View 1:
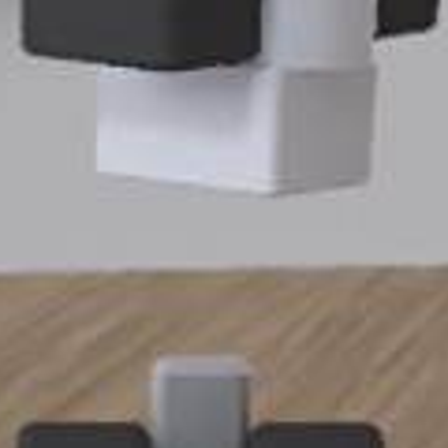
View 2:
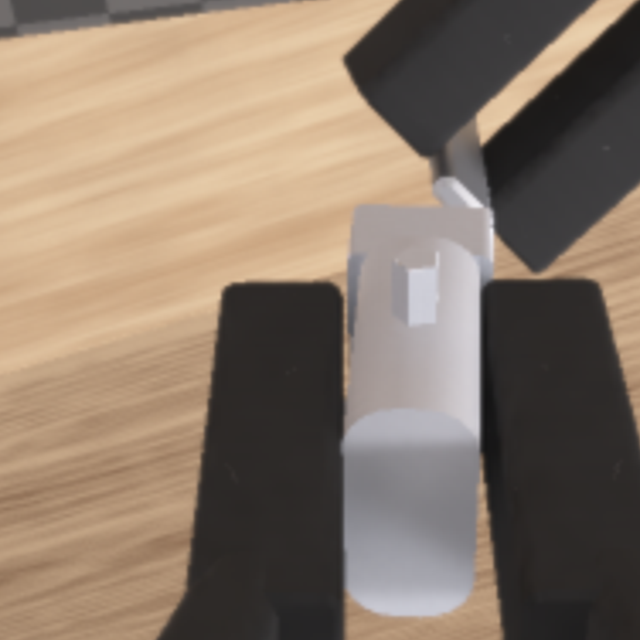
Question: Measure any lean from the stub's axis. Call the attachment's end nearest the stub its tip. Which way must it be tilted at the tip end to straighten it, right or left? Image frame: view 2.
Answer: left

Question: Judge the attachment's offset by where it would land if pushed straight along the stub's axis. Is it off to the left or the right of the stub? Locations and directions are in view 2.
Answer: left

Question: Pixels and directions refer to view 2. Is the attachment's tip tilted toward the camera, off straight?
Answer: Yes.

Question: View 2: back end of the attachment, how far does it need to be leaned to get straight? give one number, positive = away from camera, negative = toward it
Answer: -2°

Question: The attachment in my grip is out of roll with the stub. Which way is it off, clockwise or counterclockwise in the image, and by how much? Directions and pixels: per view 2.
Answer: Clockwise, by 42°.
